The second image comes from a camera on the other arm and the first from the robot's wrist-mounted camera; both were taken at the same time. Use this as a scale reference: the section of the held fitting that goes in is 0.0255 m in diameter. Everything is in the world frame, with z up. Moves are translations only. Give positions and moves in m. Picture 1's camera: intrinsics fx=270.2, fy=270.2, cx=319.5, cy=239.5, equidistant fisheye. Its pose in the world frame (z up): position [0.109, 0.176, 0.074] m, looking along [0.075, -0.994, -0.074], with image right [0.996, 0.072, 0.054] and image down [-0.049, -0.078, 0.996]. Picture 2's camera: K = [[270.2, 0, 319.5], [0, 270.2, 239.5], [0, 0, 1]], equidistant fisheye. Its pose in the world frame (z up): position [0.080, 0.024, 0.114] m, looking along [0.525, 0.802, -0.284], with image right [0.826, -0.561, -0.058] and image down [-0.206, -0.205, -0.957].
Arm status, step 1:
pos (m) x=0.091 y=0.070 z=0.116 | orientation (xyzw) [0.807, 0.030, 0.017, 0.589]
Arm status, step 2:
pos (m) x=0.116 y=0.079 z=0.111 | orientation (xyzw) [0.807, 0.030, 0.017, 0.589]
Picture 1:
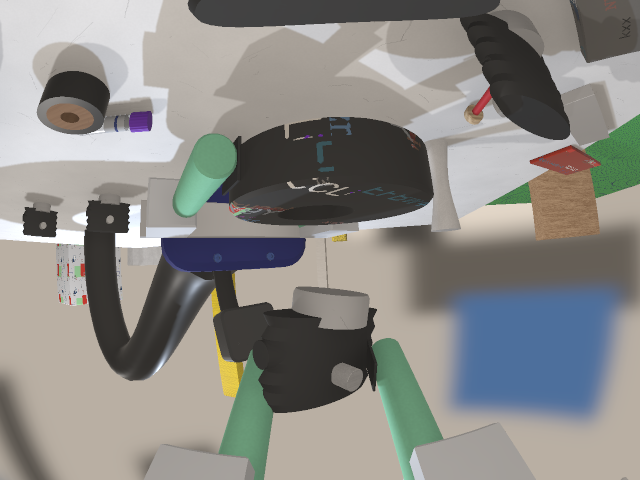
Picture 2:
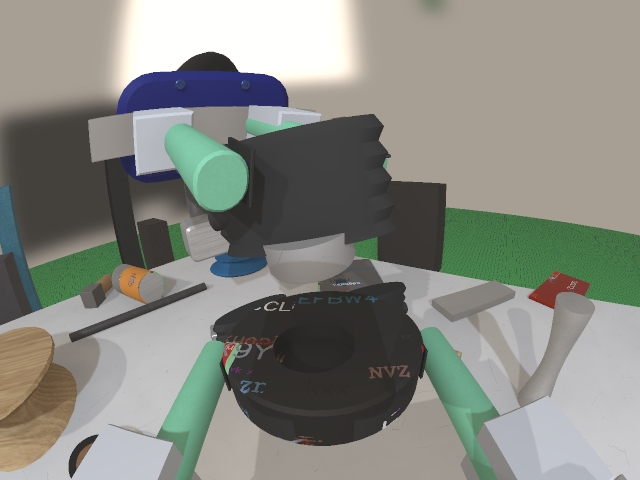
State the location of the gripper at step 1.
x=0.091 y=0.070 z=0.116

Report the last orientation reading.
[0.807, 0.030, 0.017, 0.589]
